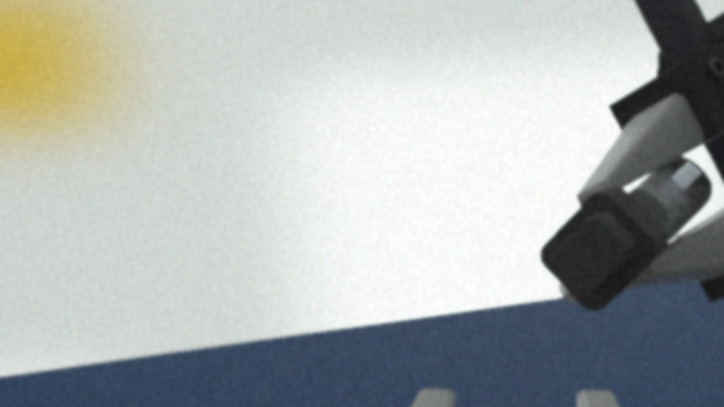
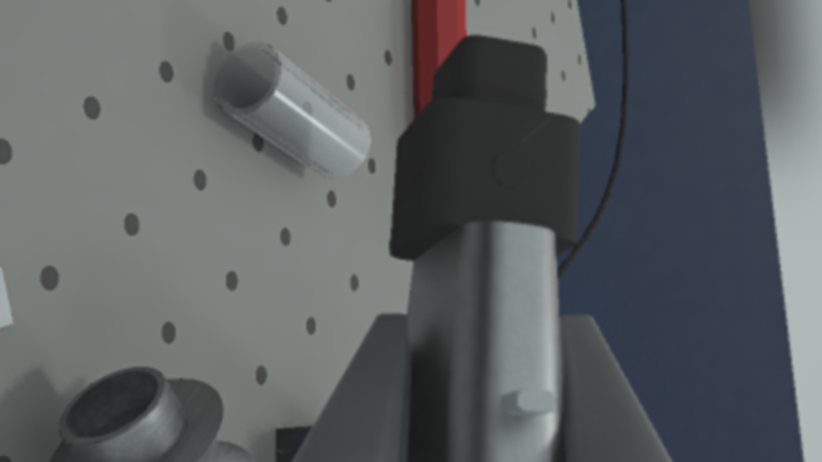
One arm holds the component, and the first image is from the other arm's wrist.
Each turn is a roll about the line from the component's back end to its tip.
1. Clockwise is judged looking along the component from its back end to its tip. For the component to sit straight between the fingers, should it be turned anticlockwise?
yes
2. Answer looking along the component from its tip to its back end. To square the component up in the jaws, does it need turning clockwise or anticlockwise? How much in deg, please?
18° clockwise
